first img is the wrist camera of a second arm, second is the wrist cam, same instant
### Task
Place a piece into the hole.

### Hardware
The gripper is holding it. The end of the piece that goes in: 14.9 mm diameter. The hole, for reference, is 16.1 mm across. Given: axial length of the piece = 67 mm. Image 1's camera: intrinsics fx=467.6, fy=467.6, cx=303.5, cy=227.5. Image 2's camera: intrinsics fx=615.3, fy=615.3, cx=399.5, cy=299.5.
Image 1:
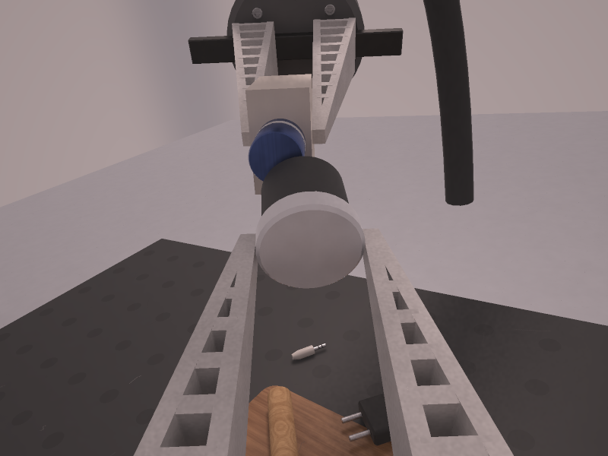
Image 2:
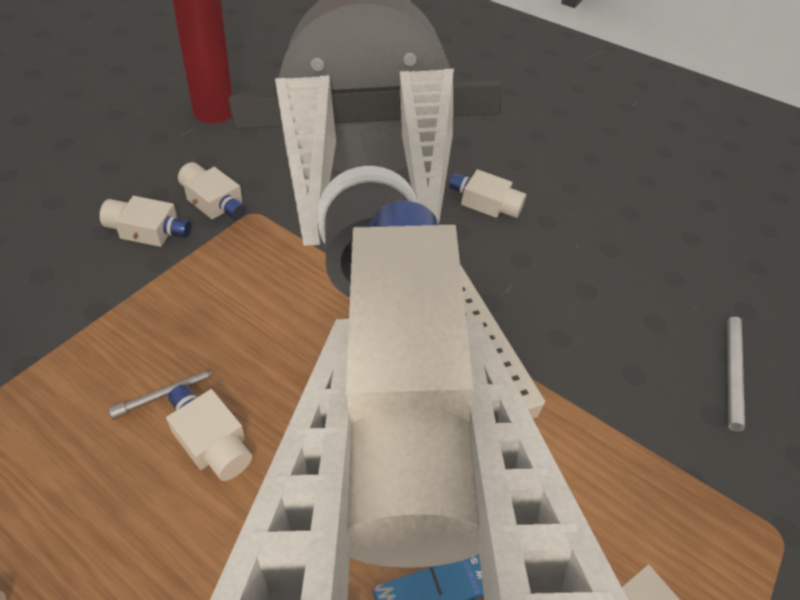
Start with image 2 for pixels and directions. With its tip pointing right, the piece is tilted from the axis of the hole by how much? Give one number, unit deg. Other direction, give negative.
+7

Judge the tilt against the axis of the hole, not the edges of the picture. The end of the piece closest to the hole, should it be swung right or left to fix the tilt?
It should be swung left.

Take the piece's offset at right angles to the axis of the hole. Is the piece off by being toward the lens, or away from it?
Toward the lens, 9 mm.

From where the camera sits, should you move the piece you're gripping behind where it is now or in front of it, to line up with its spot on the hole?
Behind

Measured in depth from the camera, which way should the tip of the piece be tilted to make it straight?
Away from the camera

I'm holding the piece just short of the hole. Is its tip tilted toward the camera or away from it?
Toward the camera.
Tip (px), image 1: (275, 159)
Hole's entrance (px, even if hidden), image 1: (302, 192)
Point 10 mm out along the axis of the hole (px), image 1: (300, 173)
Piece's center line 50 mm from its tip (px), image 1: (288, 121)
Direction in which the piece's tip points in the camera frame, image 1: [-0.03, 0.41, -0.91]
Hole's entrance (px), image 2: (375, 262)
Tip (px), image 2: (404, 225)
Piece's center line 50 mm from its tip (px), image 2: (410, 436)
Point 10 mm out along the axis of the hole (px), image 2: (379, 287)
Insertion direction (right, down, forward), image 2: [-0.11, -0.58, 0.80]
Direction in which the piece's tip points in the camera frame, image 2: [-0.02, -0.77, 0.64]
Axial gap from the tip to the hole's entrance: 2 mm
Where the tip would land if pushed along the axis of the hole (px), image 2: (402, 221)
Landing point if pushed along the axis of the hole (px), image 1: (276, 163)

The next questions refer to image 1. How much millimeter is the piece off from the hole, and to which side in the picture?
6 mm to the left
